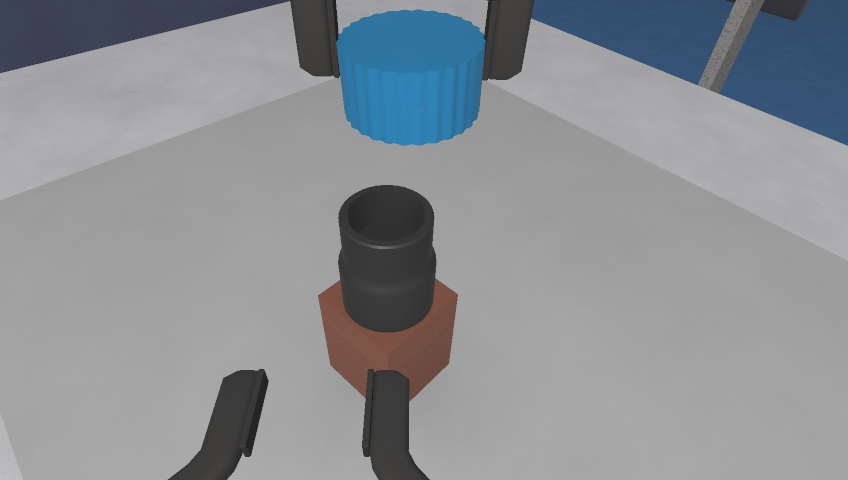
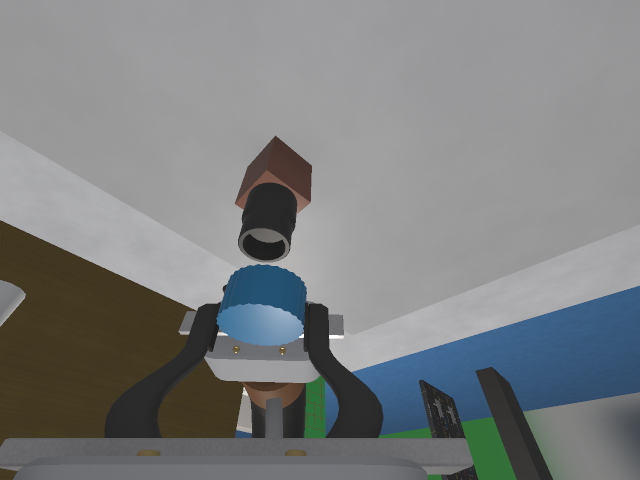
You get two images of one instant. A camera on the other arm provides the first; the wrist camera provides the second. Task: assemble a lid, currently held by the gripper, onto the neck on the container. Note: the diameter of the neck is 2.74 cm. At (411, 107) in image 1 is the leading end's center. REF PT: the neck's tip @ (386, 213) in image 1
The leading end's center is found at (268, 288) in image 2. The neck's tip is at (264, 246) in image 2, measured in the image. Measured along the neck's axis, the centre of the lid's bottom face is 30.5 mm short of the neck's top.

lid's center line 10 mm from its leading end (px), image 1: (411, 69)
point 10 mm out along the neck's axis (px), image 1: (385, 186)
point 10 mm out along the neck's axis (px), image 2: (261, 261)
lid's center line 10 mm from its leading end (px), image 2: (264, 309)
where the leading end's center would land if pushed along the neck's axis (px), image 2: (275, 238)
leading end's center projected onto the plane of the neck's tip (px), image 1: (410, 200)
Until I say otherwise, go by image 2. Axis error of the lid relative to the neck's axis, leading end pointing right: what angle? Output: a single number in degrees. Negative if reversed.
2
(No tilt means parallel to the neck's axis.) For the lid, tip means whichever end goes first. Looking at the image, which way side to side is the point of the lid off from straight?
Right
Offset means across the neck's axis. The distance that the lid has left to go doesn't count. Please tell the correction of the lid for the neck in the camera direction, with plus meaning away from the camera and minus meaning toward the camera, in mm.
+7.3 mm
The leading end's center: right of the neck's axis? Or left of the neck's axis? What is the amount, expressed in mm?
5.2 mm right
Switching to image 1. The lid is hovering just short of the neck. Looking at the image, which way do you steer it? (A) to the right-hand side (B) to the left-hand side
B
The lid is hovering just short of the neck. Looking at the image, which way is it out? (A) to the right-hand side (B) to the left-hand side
A
